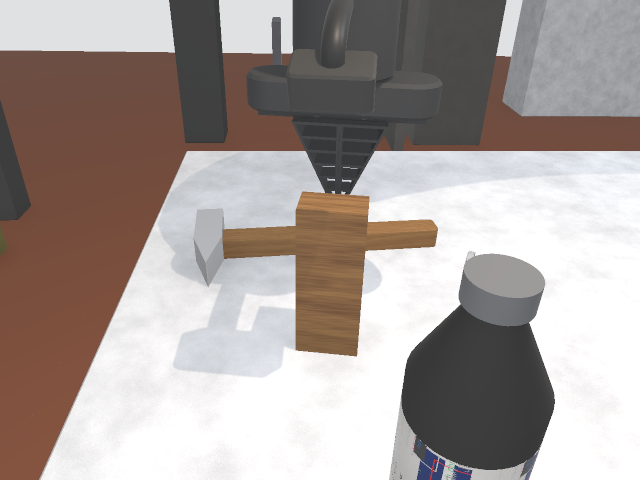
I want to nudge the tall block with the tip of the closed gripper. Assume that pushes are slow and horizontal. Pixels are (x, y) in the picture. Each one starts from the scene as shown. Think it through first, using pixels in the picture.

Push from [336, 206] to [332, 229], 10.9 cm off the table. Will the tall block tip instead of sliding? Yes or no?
Center of mass: [330, 277]
The push is 10.9 cm up, and the edge of the base is 1.6 cm past the center of mass.
Tipping takes table friction over about 0.1, and most tables have more.
Answer: Yes

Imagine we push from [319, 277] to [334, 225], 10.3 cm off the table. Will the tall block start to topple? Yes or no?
Center of mass: [330, 277]
The push is 10.3 cm up, and the edge of the base is 1.6 cm past the center of mass.
Tipping takes table friction over about 0.2, and most tables have more.
Answer: Yes
